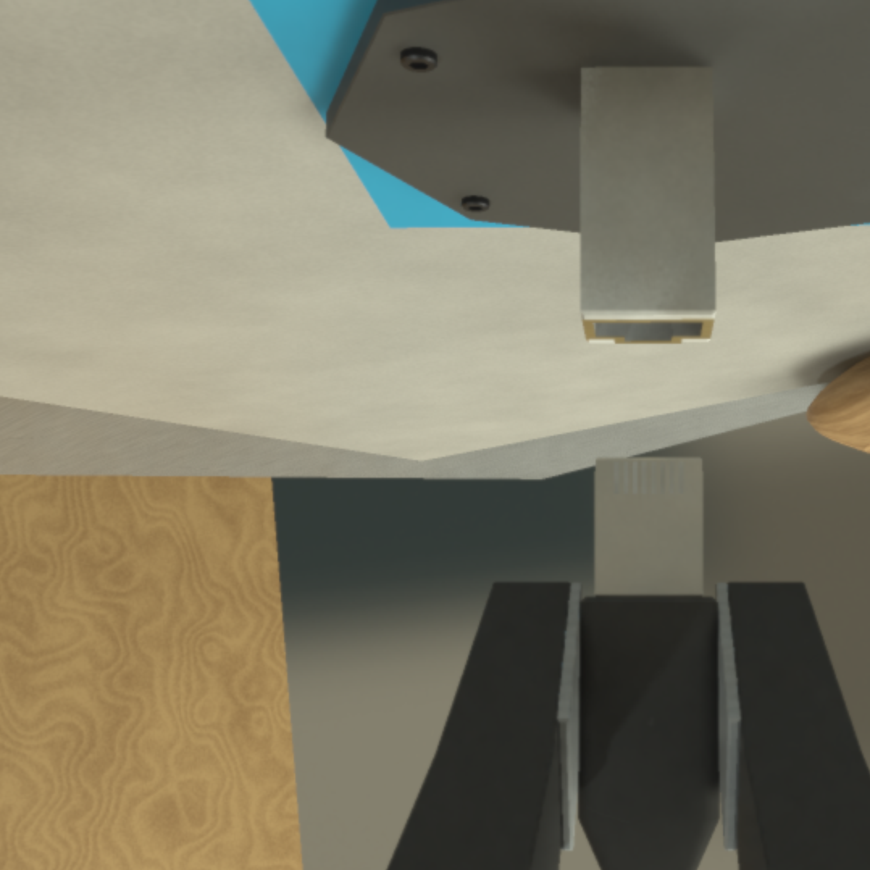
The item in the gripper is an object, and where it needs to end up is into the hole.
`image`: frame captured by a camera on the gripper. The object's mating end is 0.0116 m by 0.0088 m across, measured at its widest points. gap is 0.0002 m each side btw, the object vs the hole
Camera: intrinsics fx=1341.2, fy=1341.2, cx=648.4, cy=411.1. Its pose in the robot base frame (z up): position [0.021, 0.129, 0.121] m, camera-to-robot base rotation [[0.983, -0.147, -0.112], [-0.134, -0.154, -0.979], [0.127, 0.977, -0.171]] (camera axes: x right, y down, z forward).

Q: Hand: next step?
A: It's lined up and straight, so slide it straight in.
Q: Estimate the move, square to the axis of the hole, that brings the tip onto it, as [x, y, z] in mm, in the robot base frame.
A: [0.0, 0.0, 0.0]
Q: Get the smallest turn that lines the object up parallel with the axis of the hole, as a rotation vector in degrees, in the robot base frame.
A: [0, 0, 0]
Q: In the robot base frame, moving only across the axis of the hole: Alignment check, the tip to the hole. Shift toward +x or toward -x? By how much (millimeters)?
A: 0.0 mm
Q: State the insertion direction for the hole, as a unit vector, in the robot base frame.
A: [0.12, -0.02, -0.99]
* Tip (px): (648, 461)
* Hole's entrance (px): (648, 329)
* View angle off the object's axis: 82°
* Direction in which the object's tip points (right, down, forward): [0.00, -0.99, 0.17]
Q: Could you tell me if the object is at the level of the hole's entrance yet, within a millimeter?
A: No
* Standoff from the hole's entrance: 15.0 mm
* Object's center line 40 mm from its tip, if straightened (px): (650, 837)
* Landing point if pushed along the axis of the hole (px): (648, 329)
